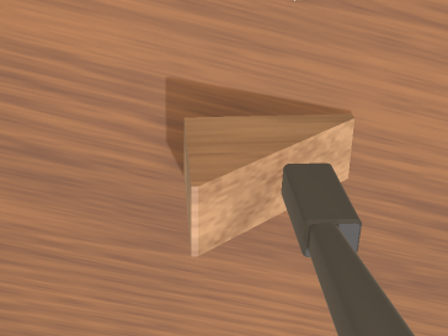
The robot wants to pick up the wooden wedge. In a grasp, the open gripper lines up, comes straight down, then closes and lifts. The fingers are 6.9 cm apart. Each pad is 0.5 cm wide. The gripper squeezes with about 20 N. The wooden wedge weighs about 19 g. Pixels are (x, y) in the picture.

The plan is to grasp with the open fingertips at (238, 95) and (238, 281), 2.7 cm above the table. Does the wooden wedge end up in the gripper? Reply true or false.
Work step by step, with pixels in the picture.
Way in: clear.
The fingers overlap it by 0.4 cm from their tips.
Width at the pads: 2.4 cm
Once gripped, the pads press on it head-on.
Weight: about 19 g
Center of mass: (249, 168), 0.6 cm horizontally from the middle of where it's gripped
The pads can hold that.
Answer: true
